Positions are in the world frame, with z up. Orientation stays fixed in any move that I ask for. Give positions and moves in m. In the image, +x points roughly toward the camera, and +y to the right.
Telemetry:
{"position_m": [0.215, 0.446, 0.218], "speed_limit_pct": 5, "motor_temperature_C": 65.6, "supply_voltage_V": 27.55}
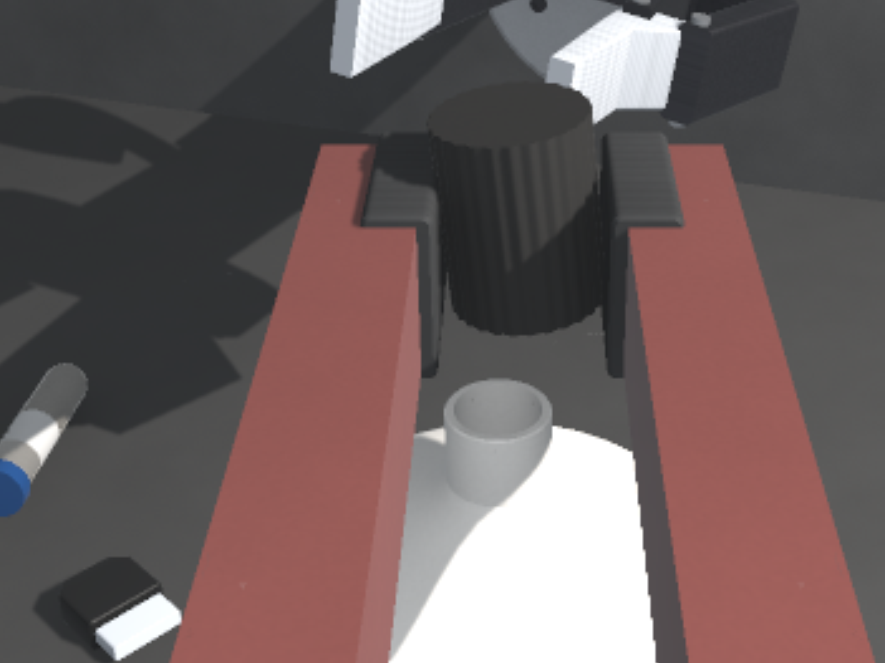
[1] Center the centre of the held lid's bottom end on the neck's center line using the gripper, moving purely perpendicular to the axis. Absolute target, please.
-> [0.217, 0.442, 0.218]
